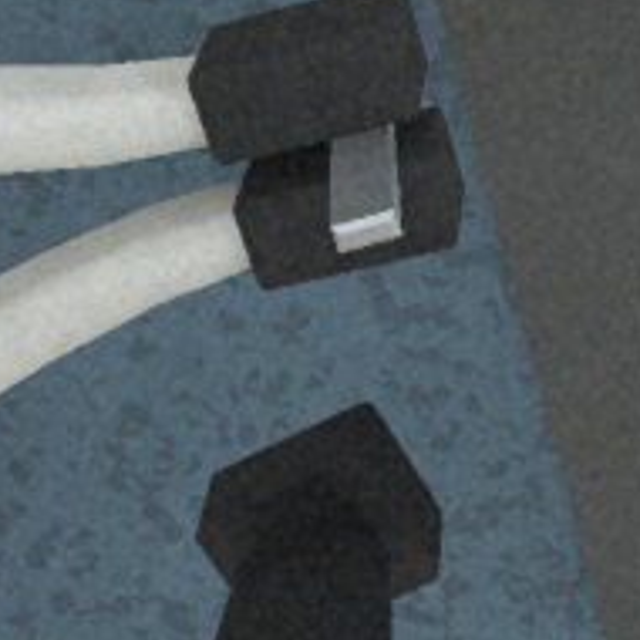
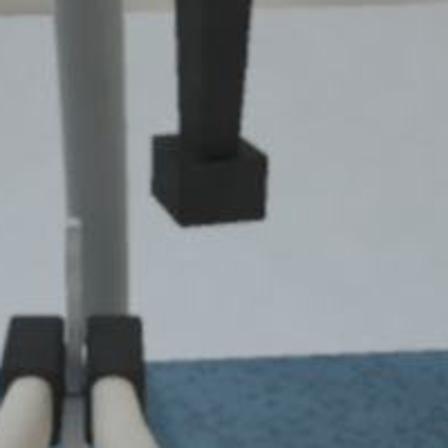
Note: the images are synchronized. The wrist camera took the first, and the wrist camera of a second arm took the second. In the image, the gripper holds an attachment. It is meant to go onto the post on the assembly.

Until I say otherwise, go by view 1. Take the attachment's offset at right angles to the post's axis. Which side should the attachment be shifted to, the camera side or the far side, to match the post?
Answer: The camera side, 21.8 mm.
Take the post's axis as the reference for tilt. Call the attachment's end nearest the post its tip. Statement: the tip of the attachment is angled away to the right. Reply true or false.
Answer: true
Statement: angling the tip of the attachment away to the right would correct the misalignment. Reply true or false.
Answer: false
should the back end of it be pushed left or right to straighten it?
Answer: right
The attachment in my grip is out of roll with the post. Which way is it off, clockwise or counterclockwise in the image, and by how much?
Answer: Counterclockwise, by 13°.
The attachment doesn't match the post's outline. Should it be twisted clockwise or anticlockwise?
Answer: clockwise
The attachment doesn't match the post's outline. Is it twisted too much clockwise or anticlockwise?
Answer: anticlockwise
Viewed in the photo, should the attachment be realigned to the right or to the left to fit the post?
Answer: Right
